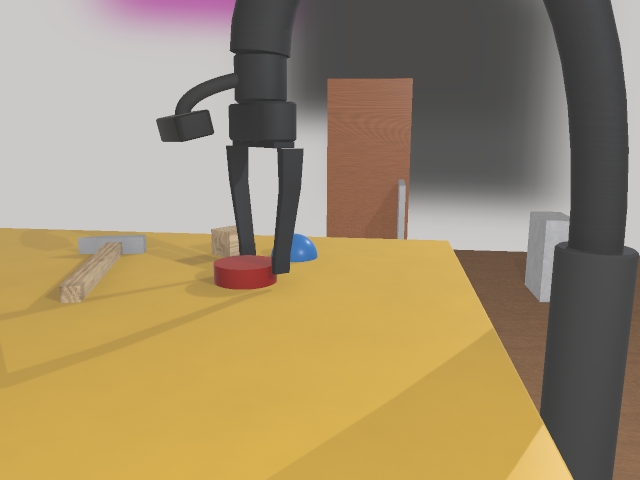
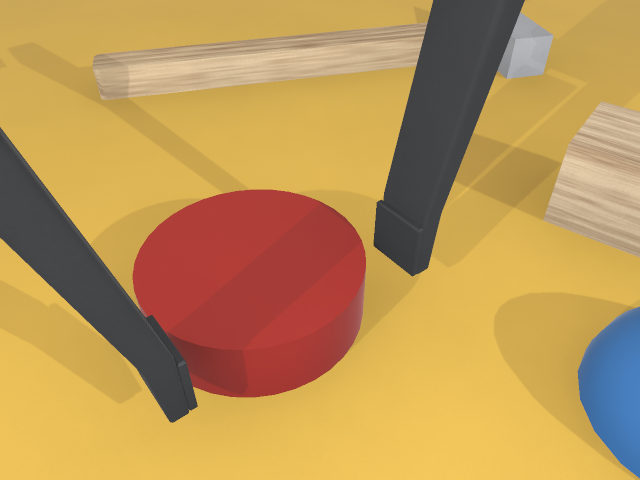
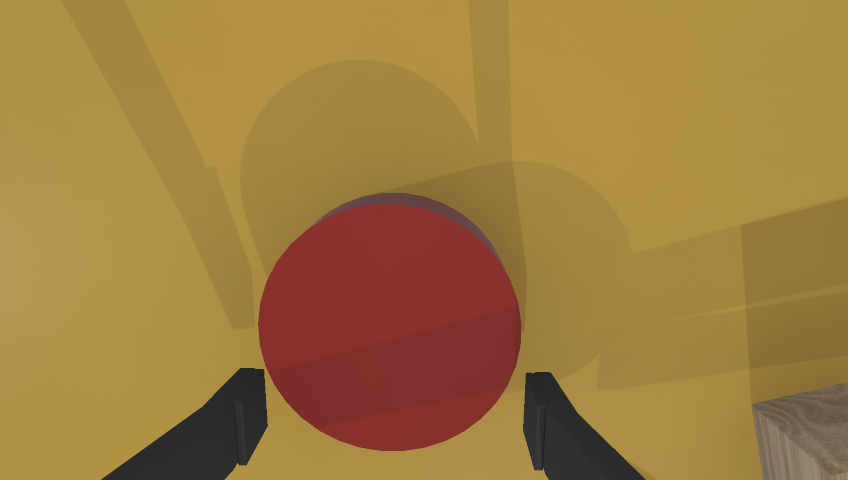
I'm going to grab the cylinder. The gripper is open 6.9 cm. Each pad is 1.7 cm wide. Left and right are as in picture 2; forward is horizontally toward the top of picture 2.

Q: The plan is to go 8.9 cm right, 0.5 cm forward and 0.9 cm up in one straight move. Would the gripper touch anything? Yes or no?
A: Yes
